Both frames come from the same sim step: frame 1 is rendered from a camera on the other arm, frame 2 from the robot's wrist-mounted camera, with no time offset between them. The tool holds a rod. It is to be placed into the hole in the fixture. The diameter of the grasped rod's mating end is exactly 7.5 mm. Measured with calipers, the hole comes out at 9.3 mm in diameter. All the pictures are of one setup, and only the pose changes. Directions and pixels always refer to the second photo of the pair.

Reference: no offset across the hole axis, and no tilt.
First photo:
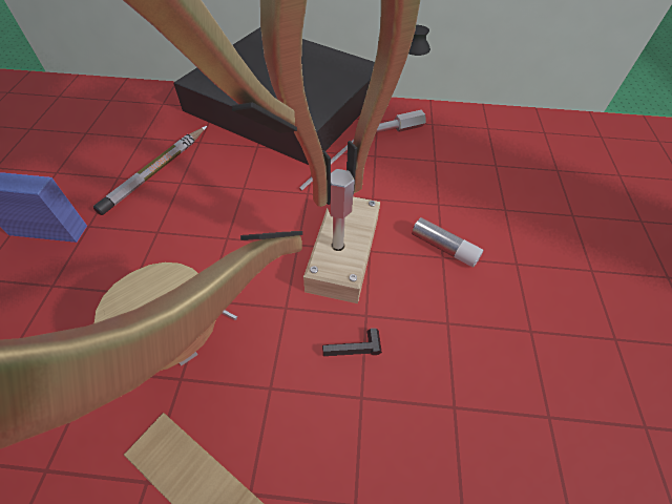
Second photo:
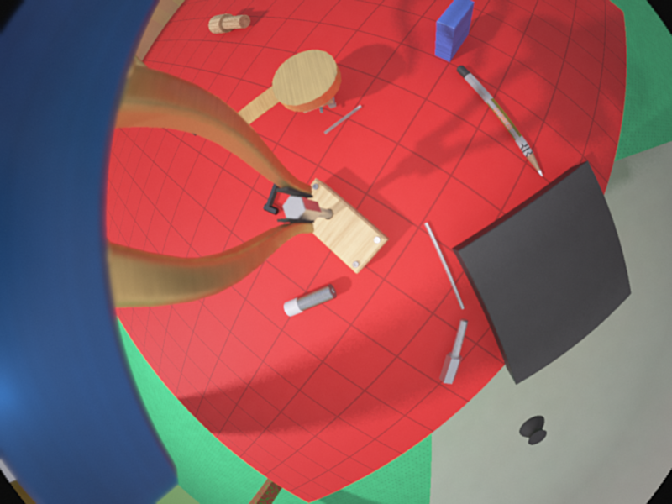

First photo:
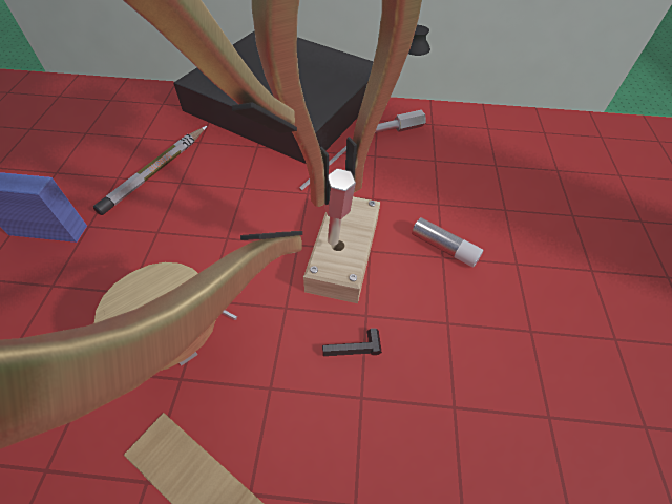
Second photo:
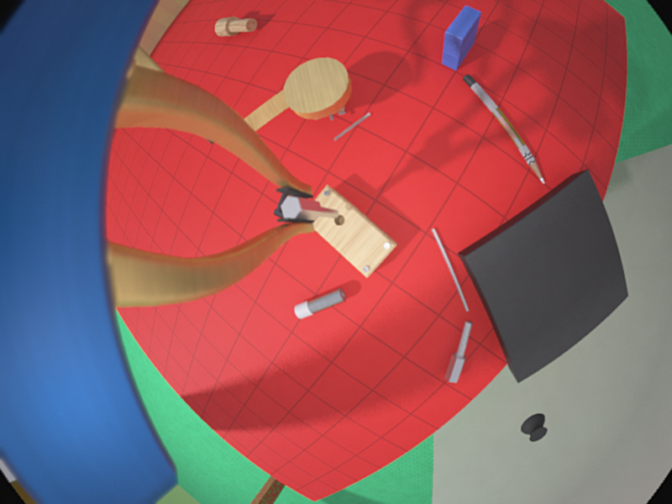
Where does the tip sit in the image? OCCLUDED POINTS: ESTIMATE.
(334, 213)

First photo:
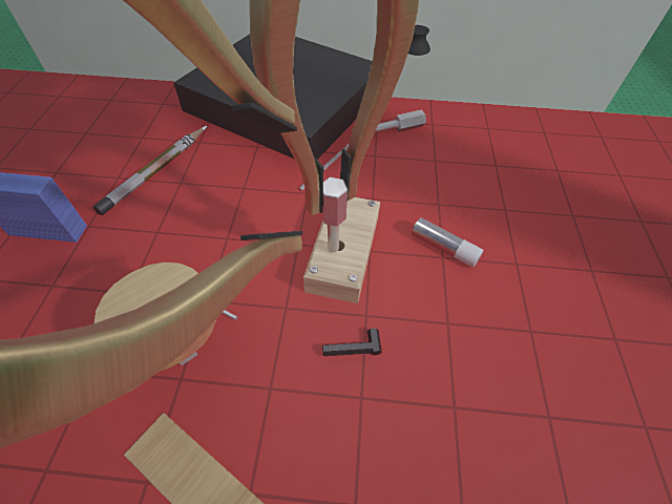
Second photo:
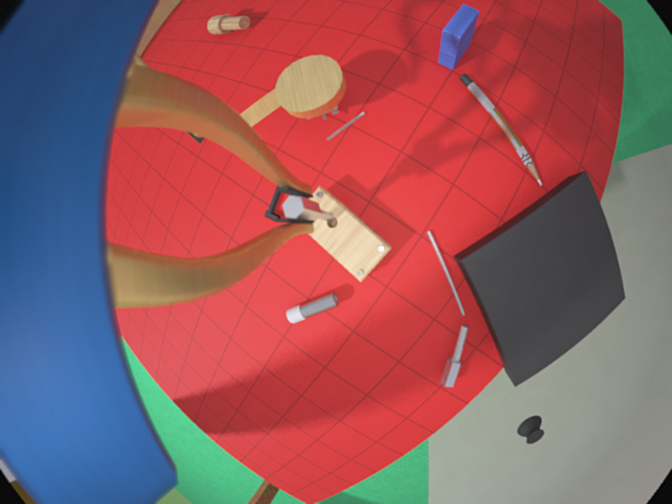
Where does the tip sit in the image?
(329, 217)

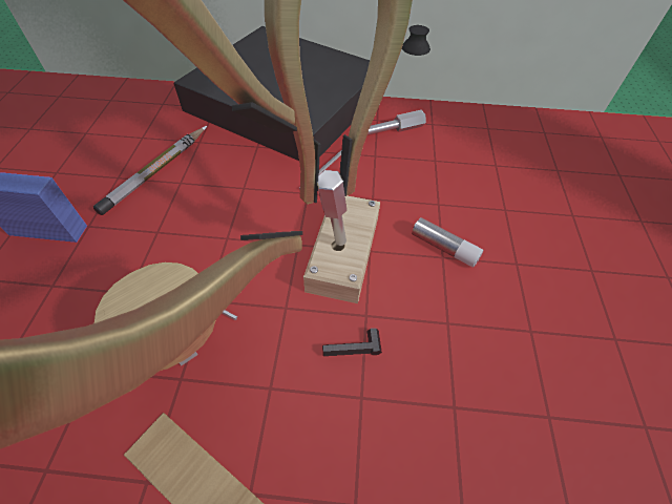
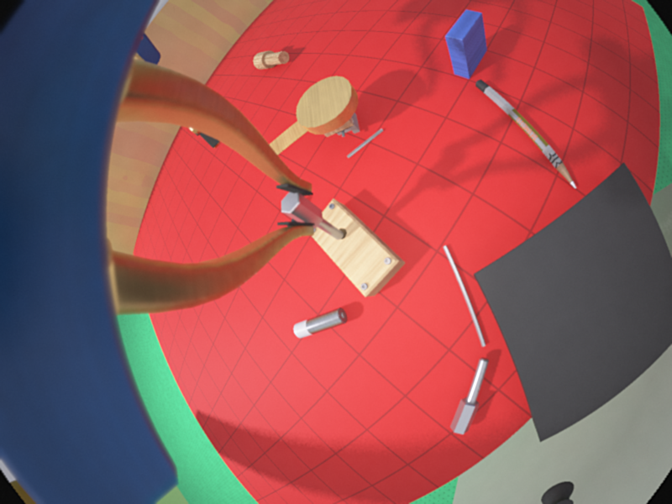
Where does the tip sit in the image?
(339, 235)
